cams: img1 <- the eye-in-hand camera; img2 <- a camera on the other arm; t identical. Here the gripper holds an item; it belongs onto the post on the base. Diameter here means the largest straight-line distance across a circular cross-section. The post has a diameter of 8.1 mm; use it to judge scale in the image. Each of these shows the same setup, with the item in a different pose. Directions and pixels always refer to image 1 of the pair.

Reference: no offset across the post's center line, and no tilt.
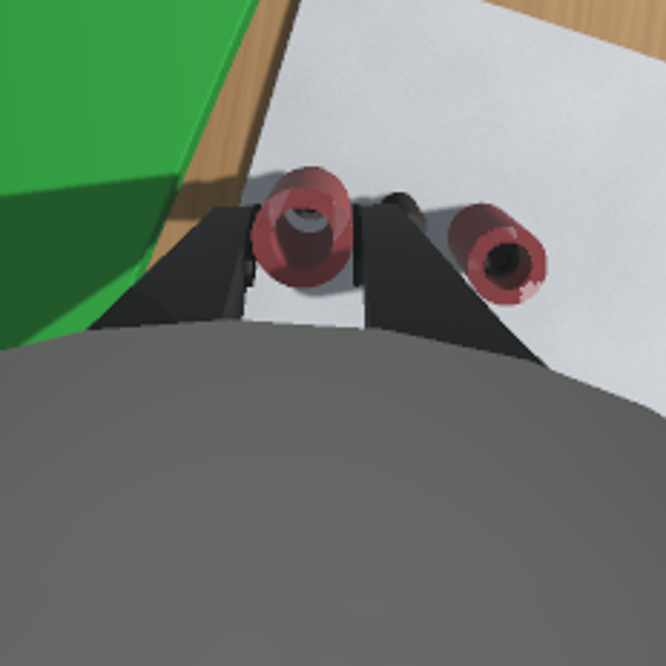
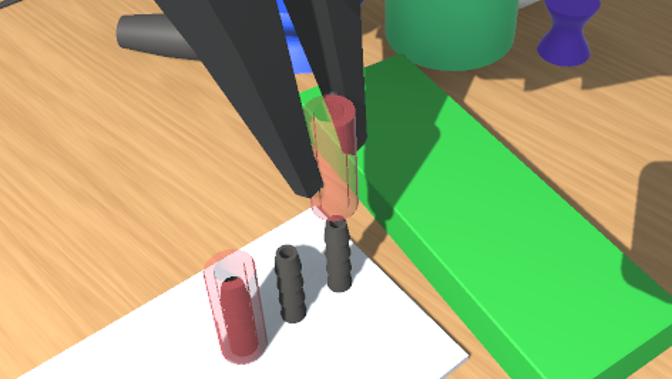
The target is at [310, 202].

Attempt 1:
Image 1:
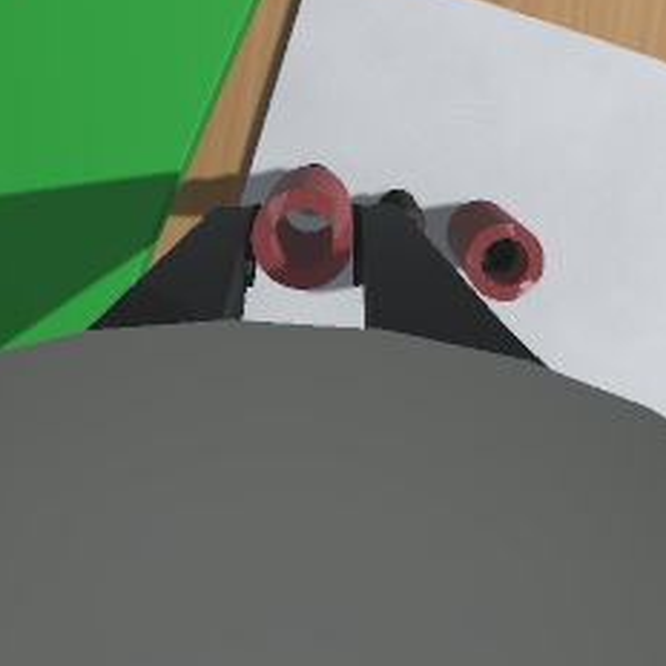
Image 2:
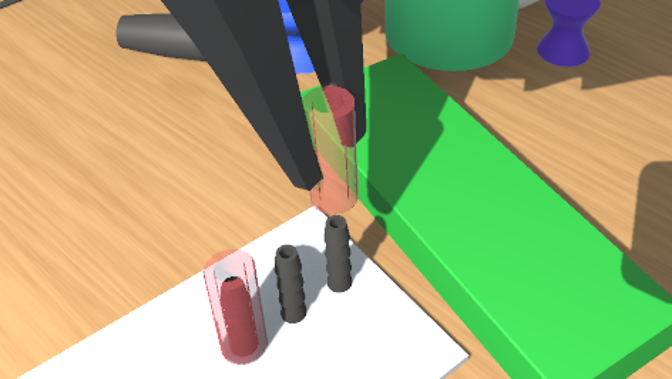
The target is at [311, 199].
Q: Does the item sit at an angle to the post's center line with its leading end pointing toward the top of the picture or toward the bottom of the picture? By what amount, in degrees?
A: 0°
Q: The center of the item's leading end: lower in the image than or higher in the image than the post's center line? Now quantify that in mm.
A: 0.0 mm
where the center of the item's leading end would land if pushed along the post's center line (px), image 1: [311, 199]
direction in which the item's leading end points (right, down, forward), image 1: [-0.02, -0.11, 0.99]

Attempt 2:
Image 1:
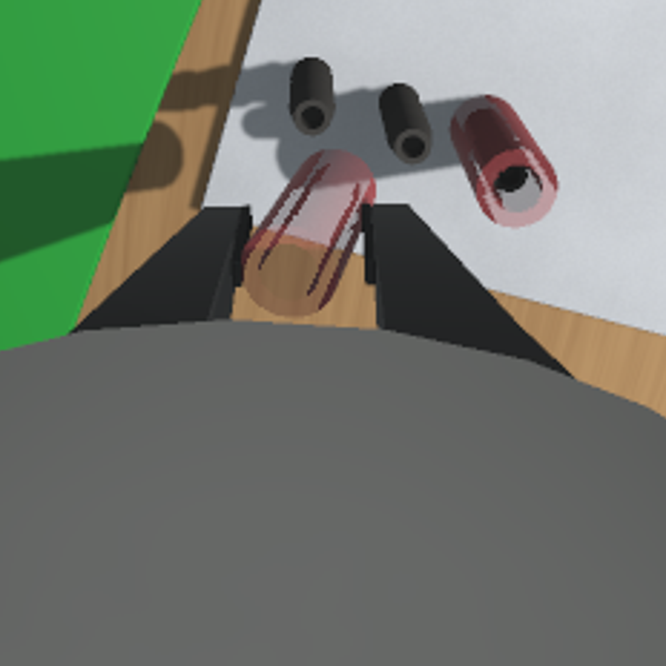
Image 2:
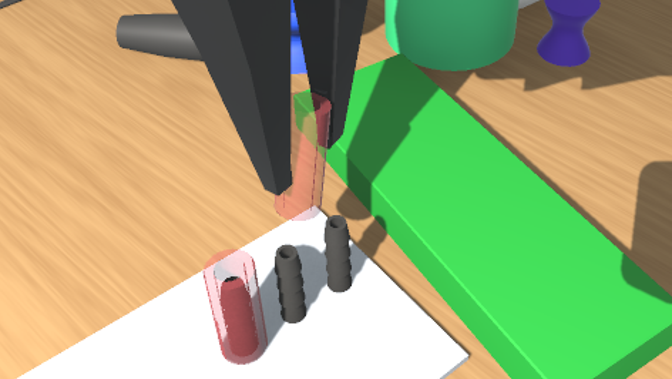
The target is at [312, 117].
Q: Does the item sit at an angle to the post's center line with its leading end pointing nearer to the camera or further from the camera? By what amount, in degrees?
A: further, 1°
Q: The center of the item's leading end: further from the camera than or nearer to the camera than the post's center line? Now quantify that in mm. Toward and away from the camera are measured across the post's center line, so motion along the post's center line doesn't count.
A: further, 11.3 mm
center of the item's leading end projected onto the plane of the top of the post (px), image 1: [334, 180]
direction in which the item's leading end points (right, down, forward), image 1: [0.16, -0.32, 0.93]

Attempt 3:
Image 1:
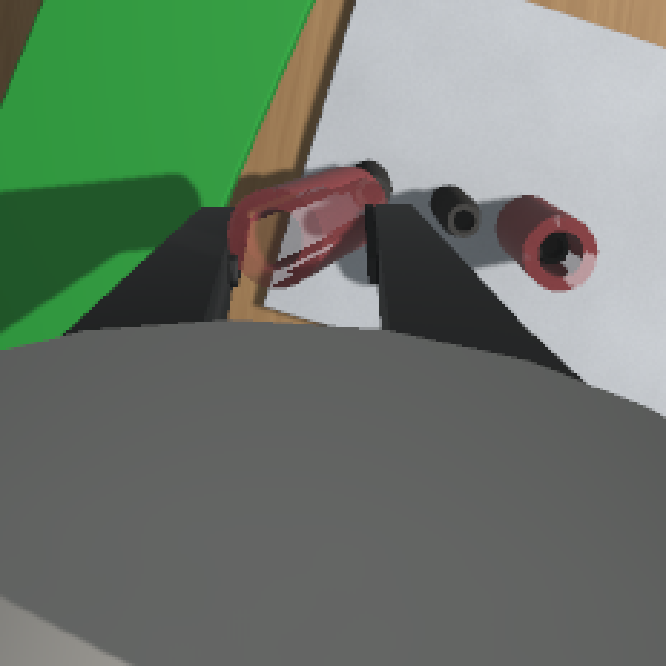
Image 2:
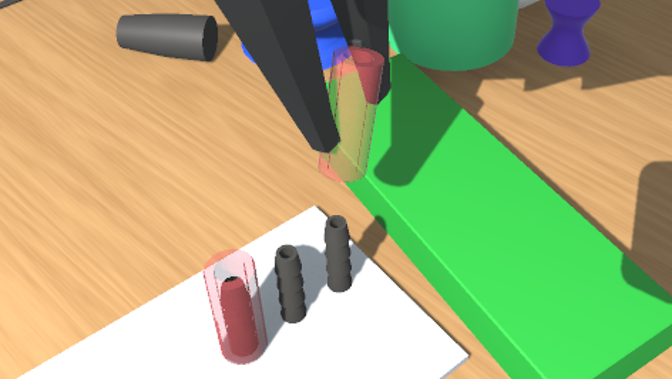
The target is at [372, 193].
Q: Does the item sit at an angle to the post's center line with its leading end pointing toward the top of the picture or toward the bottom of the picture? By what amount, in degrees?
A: up, 1°
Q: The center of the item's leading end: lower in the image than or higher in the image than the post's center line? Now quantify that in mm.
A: lower, 0.4 mm
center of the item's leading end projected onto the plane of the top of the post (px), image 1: [346, 195]
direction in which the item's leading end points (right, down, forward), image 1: [0.27, -0.10, 0.96]

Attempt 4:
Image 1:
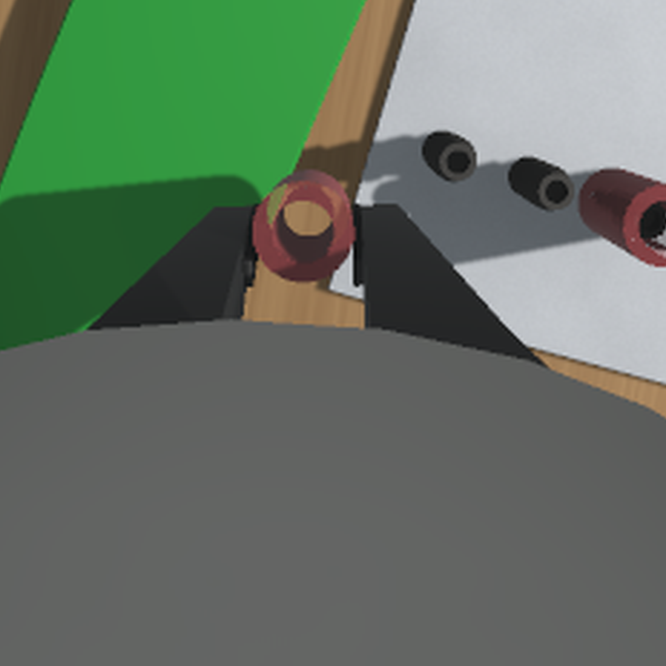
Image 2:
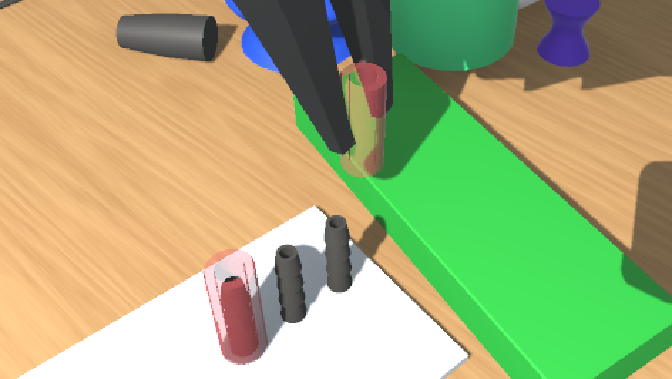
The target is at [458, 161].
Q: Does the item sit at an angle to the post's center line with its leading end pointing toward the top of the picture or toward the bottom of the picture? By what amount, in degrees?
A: down, 2°
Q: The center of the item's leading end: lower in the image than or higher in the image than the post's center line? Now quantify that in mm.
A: lower, 8.2 mm
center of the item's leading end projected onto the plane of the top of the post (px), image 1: [308, 210]
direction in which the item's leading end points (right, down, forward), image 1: [-0.02, -0.06, 1.00]

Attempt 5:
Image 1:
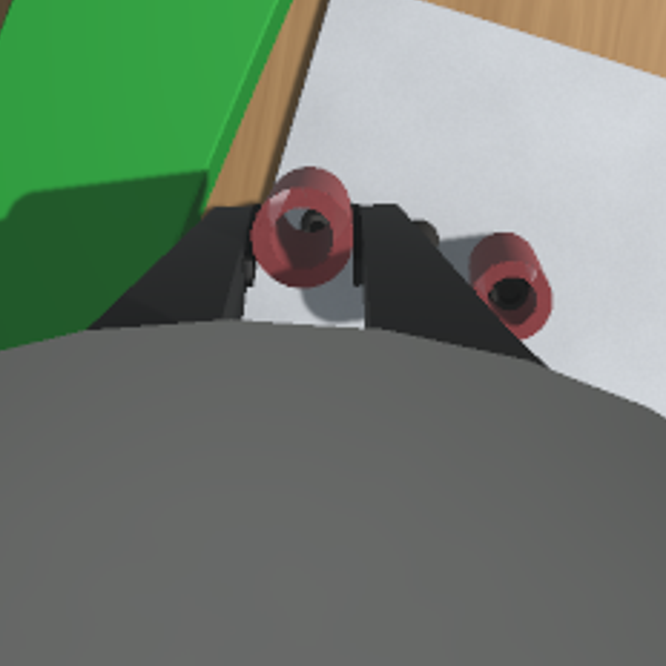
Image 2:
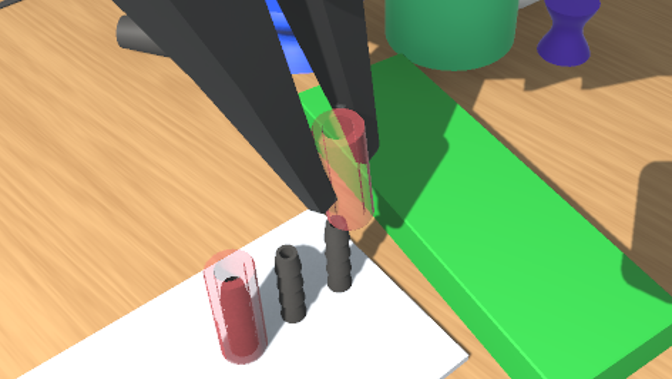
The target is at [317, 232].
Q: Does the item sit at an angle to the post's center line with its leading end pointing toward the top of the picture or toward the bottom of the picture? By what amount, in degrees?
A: 0°
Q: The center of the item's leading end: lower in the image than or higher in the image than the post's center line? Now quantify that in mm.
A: higher, 5.3 mm
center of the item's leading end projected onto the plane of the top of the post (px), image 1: [315, 202]
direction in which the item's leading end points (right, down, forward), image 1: [-0.02, -0.10, 1.00]
